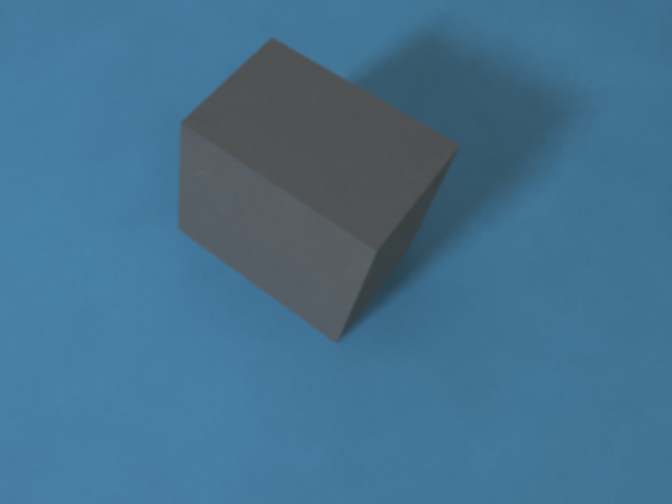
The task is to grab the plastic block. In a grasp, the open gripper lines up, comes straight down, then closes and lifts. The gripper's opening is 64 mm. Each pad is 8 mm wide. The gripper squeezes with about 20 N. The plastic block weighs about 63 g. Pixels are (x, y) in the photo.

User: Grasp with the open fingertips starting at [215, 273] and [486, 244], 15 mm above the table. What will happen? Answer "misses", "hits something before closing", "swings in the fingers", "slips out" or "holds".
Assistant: slips out
